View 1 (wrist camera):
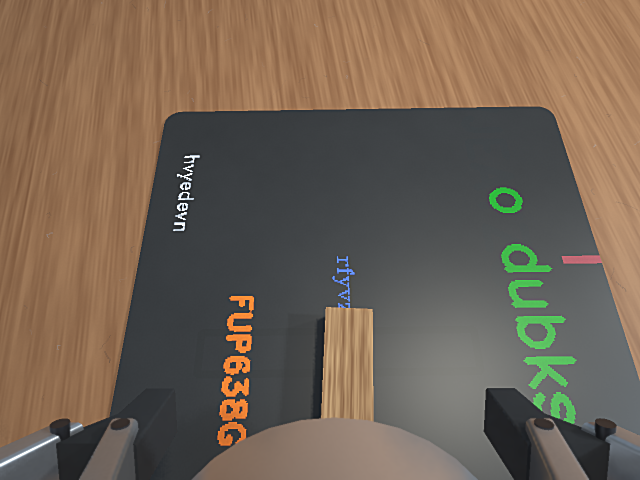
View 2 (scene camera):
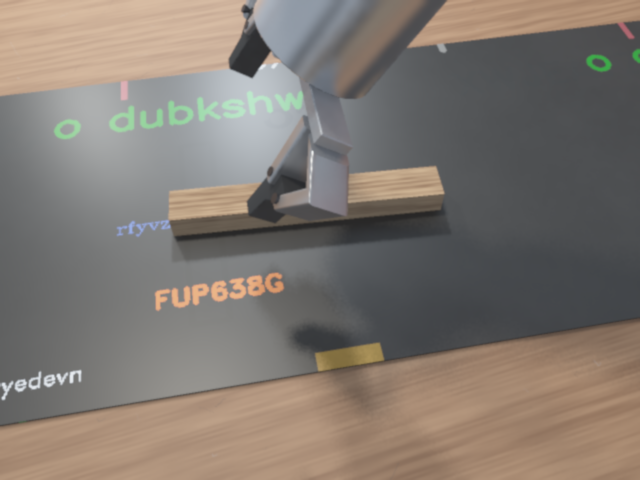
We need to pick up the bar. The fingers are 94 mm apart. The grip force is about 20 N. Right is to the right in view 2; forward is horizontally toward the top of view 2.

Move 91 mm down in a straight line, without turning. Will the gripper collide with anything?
Yes
